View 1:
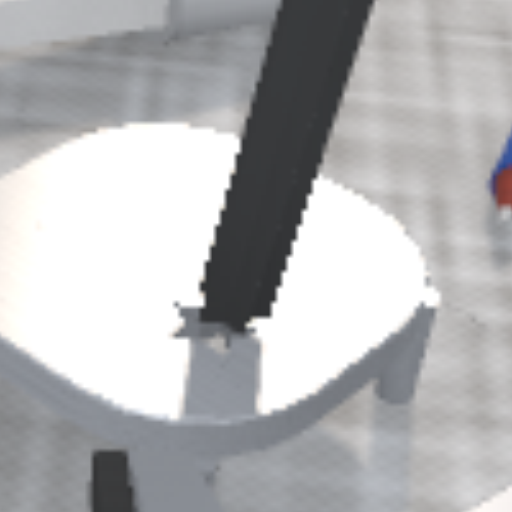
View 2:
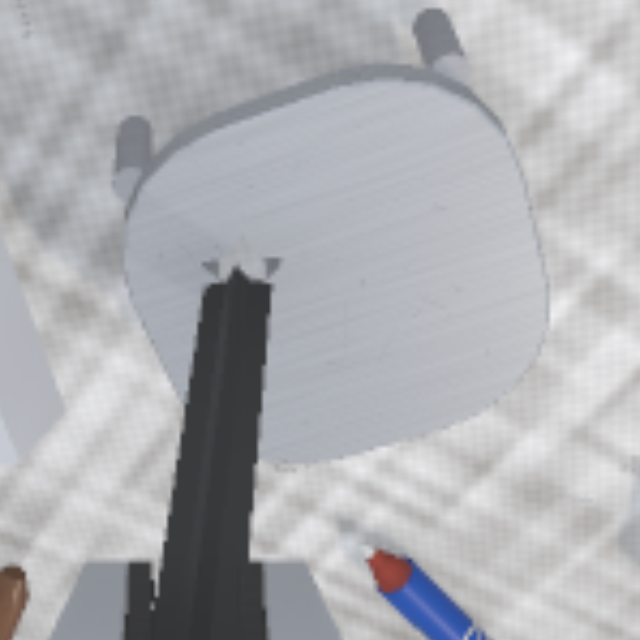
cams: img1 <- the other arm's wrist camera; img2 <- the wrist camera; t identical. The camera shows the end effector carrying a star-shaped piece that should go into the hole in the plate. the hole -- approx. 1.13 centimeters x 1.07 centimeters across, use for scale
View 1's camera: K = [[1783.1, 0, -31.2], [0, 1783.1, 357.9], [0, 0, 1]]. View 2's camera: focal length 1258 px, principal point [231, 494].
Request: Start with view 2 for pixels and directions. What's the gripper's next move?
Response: Tilt the star-shaped piece's tail end 5.8° right and 2.2° toward the camera, pivoting on its tip. Turn it 2.8° clockwise, as seen from its tail end. Move the star-shaped piece 1 mm right and 2 mm toward the camera. Then guide it straight in.
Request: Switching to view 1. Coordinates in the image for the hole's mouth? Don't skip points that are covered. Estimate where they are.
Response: [211, 324]
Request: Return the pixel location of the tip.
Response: [229, 314]
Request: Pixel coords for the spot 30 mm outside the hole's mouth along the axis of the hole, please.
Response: [248, 100]
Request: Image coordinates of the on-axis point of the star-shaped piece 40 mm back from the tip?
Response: [319, 19]
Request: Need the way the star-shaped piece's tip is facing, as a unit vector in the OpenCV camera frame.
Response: [-0.13, 0.72, 0.68]
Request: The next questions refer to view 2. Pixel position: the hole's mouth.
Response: [243, 273]
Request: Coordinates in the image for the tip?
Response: [239, 291]
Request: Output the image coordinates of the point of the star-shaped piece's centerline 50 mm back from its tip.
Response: [206, 565]
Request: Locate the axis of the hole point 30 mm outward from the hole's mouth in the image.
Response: [251, 410]
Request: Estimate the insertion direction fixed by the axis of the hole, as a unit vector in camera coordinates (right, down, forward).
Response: [-0.03, -0.65, 0.76]
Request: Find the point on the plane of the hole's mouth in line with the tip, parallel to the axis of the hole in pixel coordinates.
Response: [239, 286]
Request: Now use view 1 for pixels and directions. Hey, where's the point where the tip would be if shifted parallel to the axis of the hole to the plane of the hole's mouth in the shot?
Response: [227, 323]
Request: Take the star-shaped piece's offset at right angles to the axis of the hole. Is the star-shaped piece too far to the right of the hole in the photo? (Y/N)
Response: Y
